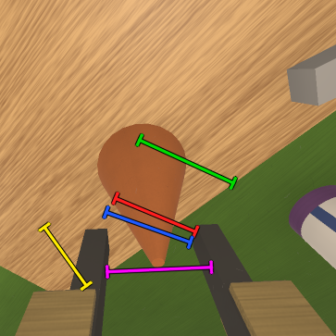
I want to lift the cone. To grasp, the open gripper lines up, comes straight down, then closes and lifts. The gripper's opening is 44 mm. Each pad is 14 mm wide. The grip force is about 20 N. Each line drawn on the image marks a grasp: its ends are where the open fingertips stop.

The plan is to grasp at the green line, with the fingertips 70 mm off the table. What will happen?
The fingers miss it, and close on air.
